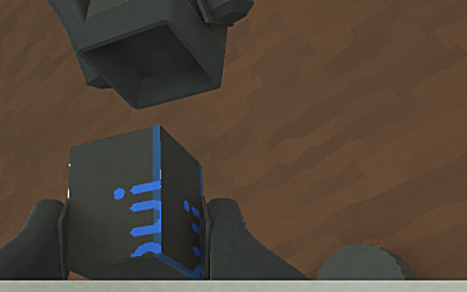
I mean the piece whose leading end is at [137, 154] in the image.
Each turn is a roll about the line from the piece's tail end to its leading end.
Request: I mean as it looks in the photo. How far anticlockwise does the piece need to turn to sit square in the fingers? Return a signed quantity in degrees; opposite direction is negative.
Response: -26
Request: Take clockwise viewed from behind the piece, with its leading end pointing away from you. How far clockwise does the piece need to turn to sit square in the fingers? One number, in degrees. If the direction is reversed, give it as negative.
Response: 26
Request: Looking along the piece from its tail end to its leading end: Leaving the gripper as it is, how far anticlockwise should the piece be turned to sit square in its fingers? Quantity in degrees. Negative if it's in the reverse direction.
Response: -26
